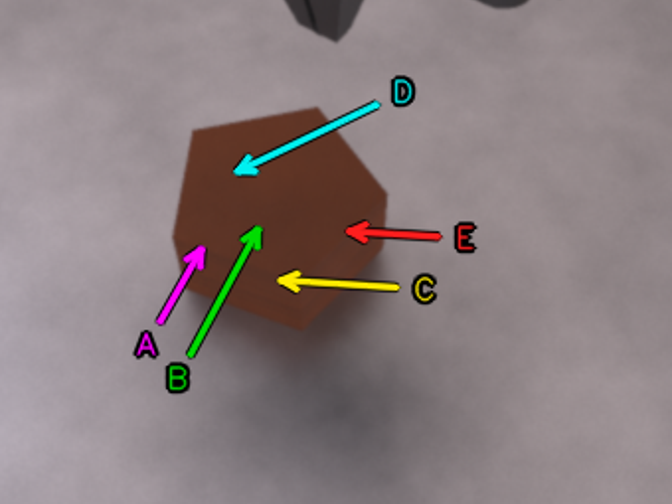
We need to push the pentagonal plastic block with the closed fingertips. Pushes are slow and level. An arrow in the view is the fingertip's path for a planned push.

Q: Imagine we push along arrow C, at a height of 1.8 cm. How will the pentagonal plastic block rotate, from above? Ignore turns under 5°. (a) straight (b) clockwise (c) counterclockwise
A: b
